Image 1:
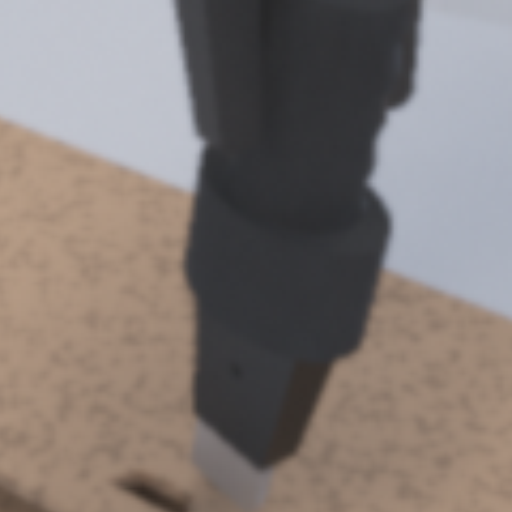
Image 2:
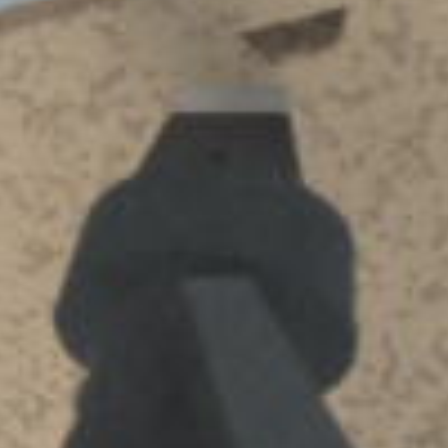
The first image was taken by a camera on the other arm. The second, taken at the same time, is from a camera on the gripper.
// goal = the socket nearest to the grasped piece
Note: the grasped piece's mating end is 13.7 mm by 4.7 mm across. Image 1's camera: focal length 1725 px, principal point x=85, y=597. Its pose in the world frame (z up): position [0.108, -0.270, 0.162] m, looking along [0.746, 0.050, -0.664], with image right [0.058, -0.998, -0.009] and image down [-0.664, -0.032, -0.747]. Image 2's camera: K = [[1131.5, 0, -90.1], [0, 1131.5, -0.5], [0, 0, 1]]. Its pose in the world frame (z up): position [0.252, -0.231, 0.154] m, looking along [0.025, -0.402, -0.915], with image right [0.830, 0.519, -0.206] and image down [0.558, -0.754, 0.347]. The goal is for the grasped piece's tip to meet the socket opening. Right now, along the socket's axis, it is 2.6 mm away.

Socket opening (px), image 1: x=156, y=491
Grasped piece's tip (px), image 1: x=233, y=484
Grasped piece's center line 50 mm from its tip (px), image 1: x=297, y=175
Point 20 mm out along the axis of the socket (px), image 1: x=159, y=372
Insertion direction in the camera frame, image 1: [0.01, 0.75, 0.66]
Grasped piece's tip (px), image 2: x=236, y=101
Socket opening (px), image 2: x=297, y=39
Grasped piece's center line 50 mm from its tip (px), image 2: x=195, y=347
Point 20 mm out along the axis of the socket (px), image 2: x=316, y=106
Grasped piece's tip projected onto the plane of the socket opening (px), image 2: x=235, y=93
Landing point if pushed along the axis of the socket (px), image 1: x=232, y=499
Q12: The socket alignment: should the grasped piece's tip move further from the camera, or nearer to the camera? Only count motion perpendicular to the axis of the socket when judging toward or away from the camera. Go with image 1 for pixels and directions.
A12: Further
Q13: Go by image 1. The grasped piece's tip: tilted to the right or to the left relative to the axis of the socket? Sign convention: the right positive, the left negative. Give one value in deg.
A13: -6
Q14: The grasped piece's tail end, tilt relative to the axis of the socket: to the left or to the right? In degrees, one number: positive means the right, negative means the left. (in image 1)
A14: +6
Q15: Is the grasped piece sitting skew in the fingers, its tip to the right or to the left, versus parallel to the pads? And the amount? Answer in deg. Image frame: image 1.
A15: Left, 3°
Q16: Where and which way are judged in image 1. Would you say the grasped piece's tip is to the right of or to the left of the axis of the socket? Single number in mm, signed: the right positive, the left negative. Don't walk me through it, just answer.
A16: +10.7
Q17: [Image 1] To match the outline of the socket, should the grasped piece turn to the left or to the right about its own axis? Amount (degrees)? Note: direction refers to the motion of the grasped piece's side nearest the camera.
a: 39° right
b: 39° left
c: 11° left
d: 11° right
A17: d
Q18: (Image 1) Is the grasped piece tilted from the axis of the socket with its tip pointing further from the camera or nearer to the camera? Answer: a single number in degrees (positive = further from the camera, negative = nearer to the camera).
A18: +5
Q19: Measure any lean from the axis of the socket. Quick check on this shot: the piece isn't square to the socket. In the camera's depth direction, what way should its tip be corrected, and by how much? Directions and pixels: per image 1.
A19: Toward the camera, 5°
